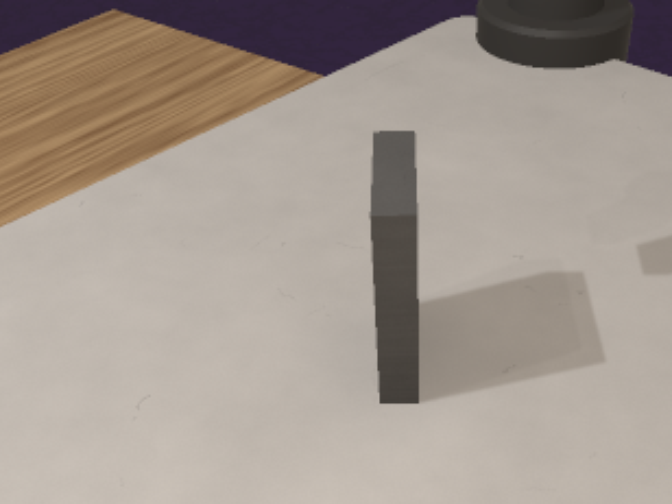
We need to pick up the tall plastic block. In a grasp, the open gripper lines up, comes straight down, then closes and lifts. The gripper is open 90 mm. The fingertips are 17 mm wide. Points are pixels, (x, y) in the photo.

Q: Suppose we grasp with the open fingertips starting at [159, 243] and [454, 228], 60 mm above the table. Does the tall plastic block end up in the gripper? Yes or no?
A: No
